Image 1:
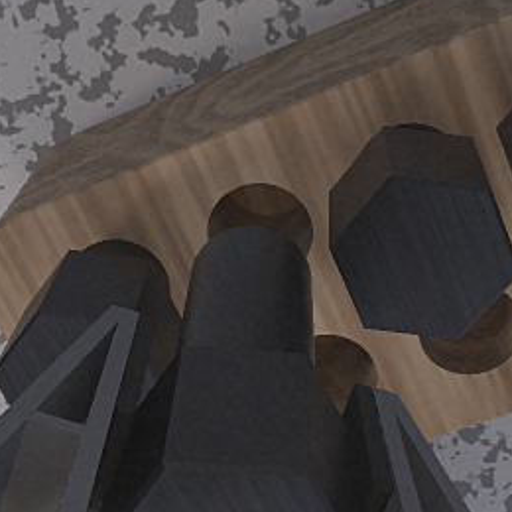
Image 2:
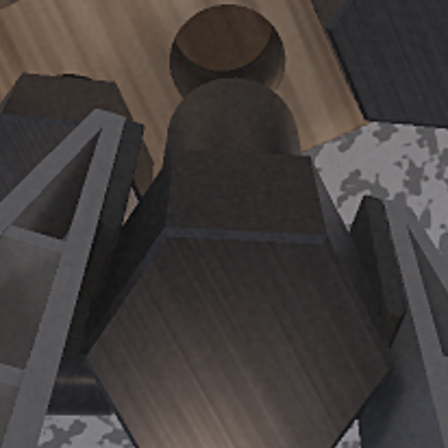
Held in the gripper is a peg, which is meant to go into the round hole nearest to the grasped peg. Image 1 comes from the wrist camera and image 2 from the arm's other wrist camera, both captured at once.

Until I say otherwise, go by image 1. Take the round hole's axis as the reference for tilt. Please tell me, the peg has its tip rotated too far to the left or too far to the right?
Too far to the left.
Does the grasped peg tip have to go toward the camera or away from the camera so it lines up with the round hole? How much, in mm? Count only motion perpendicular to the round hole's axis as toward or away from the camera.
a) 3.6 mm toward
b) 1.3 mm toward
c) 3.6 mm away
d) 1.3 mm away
c
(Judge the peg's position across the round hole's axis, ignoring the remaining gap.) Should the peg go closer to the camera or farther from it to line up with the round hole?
Farther
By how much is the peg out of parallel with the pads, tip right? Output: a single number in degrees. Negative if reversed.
-0.3
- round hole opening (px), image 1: (259, 233)
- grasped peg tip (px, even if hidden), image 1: (251, 278)
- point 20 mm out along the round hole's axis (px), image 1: (251, 291)
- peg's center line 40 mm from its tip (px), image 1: (238, 455)
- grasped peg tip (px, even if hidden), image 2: (232, 138)
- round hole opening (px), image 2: (227, 61)
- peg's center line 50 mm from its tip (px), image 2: (237, 322)
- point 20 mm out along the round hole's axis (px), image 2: (233, 100)
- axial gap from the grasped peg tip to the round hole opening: 23.7 mm
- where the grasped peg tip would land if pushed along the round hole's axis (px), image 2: (226, 88)
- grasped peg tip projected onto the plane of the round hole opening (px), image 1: (261, 209)
